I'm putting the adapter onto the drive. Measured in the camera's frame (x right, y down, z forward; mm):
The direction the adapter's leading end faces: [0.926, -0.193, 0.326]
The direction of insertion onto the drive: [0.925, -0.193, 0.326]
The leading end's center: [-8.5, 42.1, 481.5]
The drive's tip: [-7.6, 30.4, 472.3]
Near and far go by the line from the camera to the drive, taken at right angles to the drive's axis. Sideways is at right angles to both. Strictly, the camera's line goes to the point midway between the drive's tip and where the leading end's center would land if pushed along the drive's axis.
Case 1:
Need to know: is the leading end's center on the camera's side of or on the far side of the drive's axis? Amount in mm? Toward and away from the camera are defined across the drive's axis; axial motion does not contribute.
far side, 10.6 mm

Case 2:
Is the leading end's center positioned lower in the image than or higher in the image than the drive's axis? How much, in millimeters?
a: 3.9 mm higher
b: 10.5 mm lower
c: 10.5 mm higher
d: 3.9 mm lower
b

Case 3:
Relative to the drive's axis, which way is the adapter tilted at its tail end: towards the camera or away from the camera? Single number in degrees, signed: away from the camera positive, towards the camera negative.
0.0
